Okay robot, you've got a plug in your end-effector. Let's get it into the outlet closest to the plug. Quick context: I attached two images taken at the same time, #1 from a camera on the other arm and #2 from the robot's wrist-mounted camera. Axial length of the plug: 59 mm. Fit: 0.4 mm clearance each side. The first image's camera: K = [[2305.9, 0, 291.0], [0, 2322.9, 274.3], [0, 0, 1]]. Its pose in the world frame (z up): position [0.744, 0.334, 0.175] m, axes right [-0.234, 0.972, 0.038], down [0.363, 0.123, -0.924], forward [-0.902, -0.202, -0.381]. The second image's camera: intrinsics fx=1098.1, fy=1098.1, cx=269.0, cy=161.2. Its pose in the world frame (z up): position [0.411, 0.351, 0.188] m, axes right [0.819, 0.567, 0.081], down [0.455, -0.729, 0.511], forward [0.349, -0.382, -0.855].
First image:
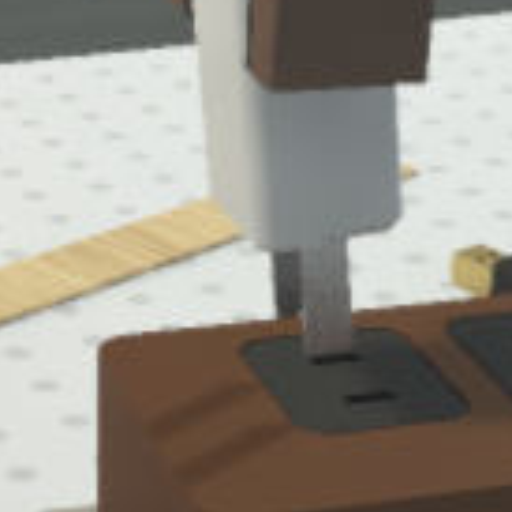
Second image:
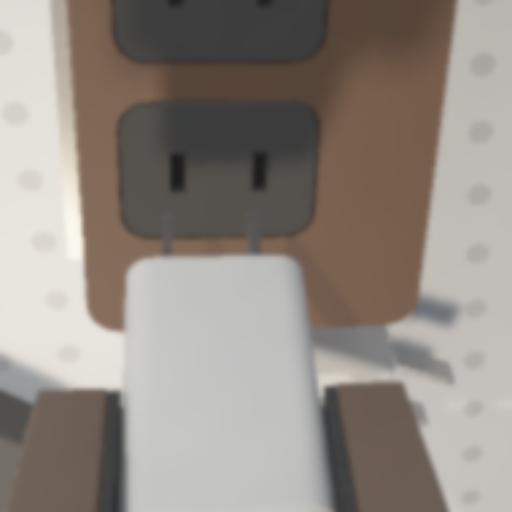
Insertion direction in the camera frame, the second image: [-0.08, -0.51, 0.86]
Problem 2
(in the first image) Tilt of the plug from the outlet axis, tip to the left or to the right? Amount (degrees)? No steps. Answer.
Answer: Right, 6°
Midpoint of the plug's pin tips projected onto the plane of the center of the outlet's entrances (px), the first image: (311, 377)
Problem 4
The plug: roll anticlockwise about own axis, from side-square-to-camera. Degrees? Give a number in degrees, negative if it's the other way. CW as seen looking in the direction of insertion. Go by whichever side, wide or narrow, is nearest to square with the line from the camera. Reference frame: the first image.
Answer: 18
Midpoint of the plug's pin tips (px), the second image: (209, 224)
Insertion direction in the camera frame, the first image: [-0.04, 0.92, 0.38]
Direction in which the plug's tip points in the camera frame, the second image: [-0.08, -0.60, 0.79]
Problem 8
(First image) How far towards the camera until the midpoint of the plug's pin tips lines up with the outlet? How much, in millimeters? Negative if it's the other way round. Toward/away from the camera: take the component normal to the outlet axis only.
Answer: 0
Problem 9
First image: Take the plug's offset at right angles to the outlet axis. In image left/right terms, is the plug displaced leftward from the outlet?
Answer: Yes
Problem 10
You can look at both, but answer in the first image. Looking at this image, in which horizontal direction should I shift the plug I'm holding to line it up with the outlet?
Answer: To the right.
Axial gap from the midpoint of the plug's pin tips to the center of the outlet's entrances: 7 mm
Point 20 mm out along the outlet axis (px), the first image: (359, 239)
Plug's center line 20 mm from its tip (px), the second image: (214, 319)
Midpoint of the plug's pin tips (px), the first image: (313, 332)
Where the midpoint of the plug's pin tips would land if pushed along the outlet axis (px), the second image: (208, 201)
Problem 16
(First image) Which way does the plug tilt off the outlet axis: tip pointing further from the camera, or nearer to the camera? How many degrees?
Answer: Further, 2°
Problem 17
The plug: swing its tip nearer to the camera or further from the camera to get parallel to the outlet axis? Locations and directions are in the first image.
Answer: Nearer
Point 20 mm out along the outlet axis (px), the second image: (224, 247)
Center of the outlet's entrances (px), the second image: (219, 172)
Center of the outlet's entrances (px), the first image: (352, 378)
